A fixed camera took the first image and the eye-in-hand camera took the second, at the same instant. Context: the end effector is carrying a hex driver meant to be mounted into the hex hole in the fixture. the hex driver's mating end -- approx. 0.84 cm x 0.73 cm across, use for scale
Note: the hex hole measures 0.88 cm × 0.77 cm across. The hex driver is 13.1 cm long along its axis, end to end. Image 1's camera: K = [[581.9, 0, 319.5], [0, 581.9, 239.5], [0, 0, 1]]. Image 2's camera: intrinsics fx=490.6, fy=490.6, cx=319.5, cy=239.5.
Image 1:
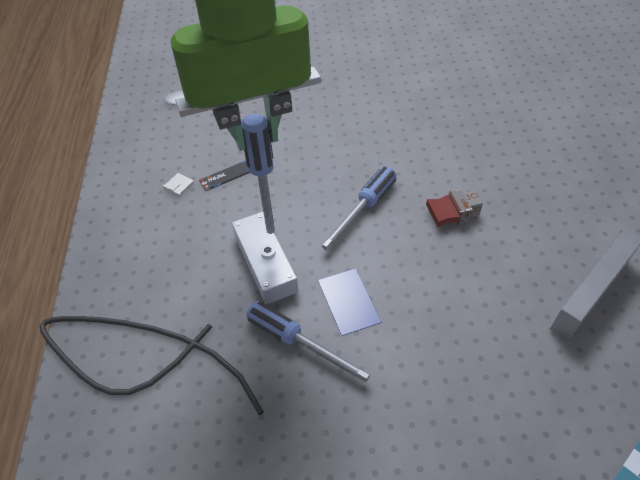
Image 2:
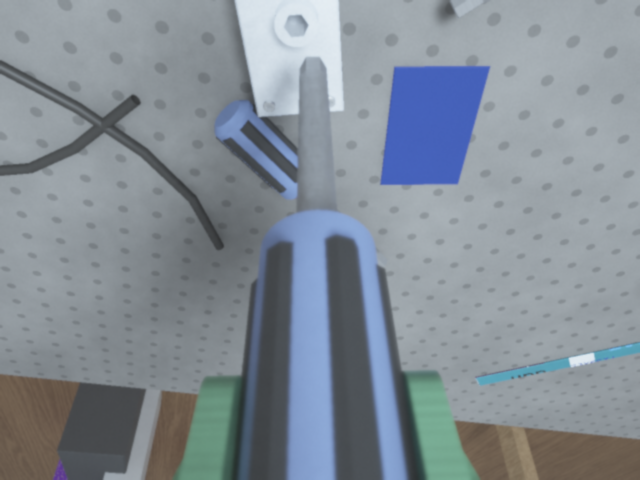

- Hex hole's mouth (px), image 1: [267, 249]
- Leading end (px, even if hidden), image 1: [270, 231]
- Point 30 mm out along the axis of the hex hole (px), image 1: [264, 231]
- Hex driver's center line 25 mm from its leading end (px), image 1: [268, 213]
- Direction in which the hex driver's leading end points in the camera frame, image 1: [0.04, 0.67, 0.74]
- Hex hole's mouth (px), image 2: [296, 26]
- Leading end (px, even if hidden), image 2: [313, 67]
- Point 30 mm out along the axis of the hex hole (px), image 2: [293, 70]
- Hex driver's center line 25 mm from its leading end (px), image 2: [314, 107]
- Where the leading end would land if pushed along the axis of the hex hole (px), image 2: [313, 27]
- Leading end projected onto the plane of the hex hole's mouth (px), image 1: [273, 248]

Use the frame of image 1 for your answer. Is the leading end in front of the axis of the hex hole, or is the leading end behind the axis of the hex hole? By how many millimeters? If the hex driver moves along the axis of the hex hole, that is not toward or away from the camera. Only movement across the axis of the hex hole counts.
Behind, 1 mm

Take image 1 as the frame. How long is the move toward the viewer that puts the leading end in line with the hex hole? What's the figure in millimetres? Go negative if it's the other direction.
+1

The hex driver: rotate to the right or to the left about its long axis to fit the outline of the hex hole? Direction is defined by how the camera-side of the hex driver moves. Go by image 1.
Right

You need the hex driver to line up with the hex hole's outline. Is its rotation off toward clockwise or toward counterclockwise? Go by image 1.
It's off toward clockwise.

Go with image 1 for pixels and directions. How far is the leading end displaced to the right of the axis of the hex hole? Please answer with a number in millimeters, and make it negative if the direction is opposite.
+6

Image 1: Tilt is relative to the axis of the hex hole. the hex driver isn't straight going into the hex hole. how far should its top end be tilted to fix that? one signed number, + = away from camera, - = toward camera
-5°
